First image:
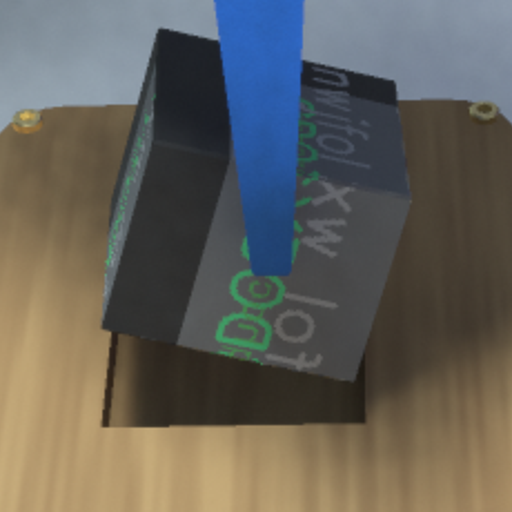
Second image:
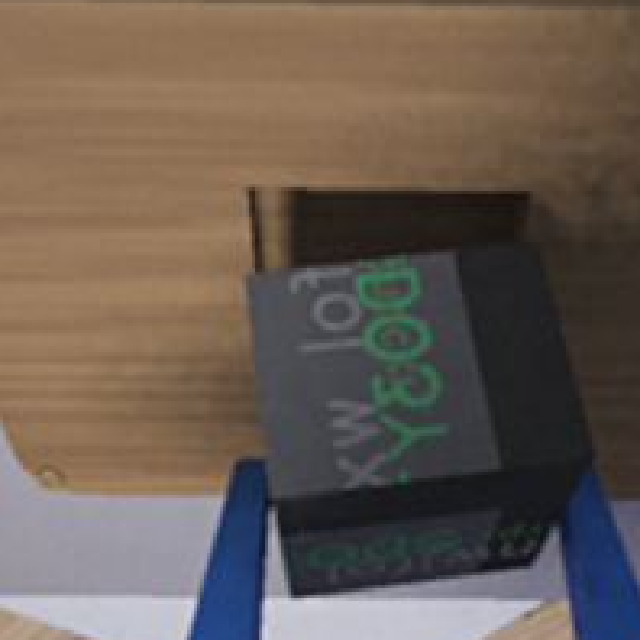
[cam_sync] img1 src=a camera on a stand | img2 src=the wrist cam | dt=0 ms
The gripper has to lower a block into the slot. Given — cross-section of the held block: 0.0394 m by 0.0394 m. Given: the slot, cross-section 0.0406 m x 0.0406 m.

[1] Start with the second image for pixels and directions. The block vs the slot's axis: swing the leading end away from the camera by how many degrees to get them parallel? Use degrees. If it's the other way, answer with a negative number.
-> 17

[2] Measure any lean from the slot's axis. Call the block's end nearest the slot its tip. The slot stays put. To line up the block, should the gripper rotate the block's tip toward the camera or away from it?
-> Rotate the tip 17° away from the camera.

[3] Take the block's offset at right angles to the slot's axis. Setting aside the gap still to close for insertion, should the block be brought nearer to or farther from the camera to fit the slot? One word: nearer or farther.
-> farther

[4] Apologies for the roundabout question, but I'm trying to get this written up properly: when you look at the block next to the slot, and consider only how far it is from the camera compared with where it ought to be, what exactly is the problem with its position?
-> It's too close to the camera

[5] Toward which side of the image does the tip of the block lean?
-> Left

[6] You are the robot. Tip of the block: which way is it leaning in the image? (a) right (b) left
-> b

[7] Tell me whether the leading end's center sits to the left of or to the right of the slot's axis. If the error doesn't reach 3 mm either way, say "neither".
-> neither

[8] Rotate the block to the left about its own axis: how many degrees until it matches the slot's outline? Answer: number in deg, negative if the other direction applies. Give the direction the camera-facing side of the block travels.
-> -1
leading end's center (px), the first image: [227, 291]
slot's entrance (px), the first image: [237, 339]
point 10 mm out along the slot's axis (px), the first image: [234, 290]
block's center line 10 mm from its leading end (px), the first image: [243, 237]
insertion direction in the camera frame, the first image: [0.02, 0.86, 0.51]
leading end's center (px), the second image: [385, 339]
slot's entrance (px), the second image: [384, 305]
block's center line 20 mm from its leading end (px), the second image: [407, 456]
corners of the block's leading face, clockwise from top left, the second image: [247, 273], [533, 242], [490, 389], [270, 415]
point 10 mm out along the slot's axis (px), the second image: [385, 346]
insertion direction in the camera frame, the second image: [0.00, -0.78, 0.62]
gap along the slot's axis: 9.8 mm
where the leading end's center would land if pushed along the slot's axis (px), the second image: [385, 298]
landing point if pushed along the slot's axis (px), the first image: [229, 339]
